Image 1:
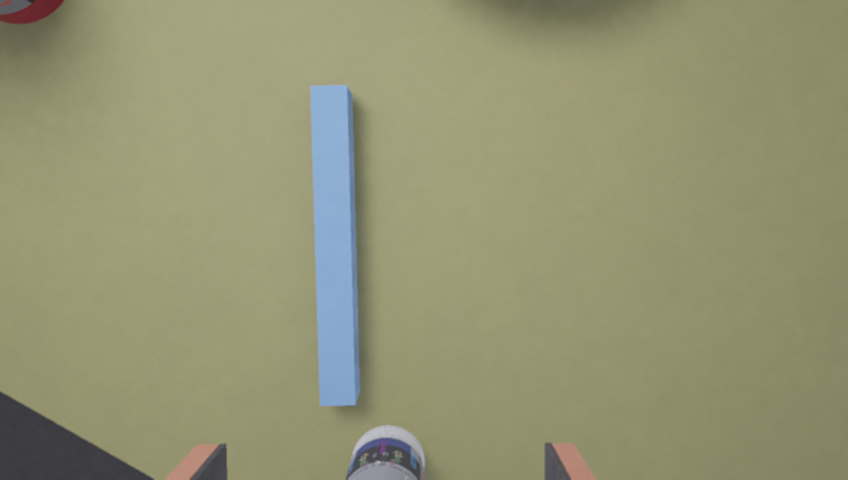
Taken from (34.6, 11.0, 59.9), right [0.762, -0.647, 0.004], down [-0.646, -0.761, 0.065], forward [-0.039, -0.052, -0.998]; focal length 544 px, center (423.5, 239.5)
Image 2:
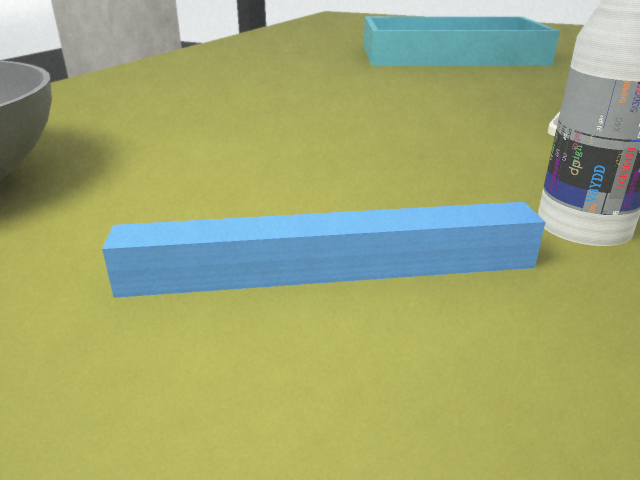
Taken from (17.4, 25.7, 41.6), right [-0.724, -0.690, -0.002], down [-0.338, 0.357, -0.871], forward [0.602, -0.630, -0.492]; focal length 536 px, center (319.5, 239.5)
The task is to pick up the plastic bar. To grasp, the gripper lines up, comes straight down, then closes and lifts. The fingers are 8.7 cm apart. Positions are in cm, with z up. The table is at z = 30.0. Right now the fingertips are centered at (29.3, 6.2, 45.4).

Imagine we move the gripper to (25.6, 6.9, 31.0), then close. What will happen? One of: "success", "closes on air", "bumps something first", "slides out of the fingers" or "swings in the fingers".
success

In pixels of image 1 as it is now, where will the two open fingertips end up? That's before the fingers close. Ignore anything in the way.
(264, 370) and (424, 369)

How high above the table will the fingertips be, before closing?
1.0 cm

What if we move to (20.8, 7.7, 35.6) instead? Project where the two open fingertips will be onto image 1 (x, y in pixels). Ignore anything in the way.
(143, 455) and (332, 454)
